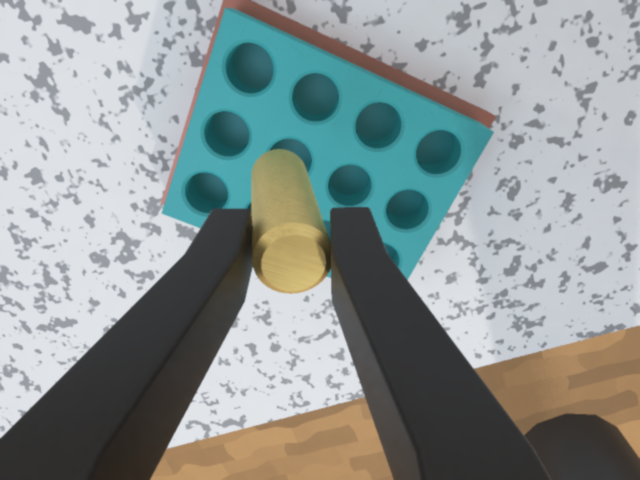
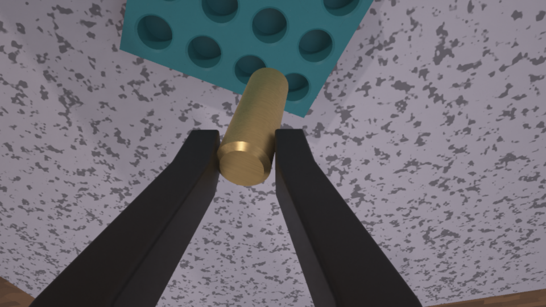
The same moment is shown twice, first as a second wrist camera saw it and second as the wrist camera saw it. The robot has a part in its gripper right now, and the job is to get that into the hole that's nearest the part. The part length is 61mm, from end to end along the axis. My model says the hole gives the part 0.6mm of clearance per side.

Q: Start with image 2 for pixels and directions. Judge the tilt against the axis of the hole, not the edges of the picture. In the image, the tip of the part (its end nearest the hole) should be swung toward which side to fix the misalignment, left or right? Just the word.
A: left
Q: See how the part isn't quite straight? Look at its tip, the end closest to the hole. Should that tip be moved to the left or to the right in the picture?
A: Left
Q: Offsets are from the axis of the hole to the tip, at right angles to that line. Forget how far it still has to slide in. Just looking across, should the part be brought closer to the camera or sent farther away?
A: closer
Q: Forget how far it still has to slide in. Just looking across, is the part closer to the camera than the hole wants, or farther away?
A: farther away
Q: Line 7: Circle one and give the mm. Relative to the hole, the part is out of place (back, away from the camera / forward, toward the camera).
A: Back, away from the camera, 9.4 mm
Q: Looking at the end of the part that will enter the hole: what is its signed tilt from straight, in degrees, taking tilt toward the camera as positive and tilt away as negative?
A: -2°
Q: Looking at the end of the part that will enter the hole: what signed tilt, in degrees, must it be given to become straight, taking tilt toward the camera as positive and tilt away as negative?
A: 2°
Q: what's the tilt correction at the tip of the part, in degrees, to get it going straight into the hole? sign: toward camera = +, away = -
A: +2°
